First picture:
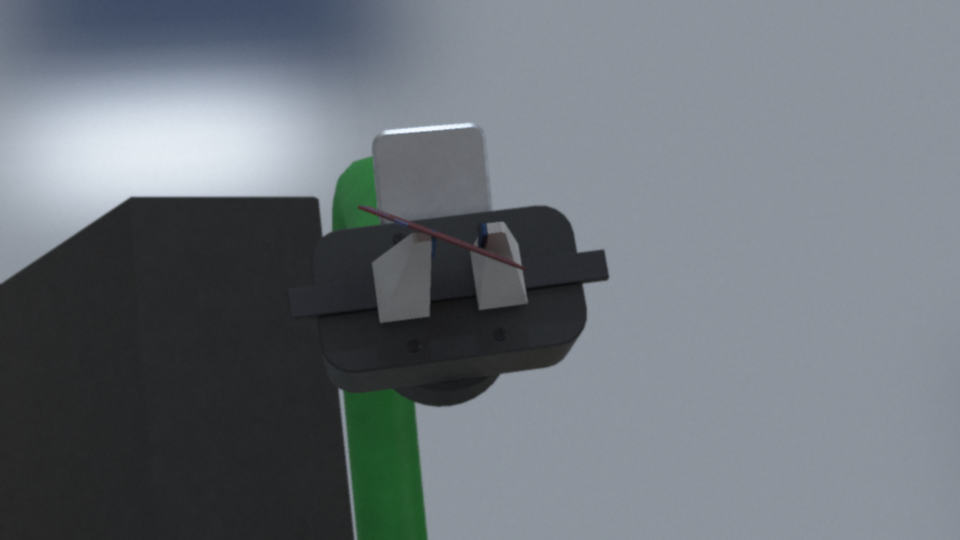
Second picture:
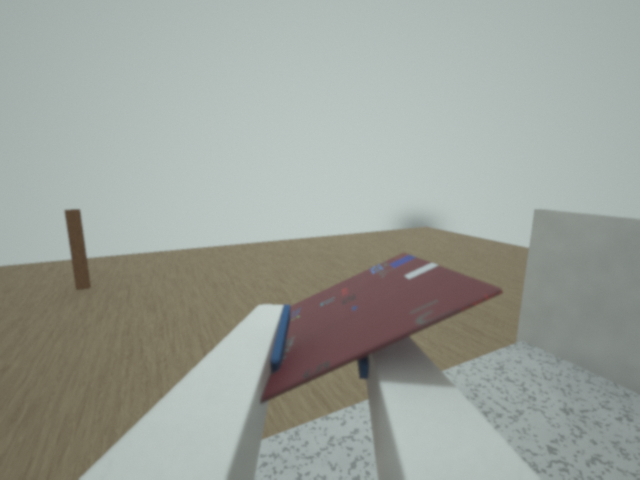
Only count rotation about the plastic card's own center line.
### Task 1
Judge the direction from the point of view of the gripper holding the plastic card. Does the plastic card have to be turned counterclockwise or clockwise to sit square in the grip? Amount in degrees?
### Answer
28 degrees clockwise

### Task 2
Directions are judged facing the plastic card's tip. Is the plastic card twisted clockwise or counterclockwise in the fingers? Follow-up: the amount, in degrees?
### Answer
28 degrees clockwise

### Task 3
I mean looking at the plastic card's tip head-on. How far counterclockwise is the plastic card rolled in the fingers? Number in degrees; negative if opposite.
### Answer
-28

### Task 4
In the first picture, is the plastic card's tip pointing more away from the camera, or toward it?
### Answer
Toward
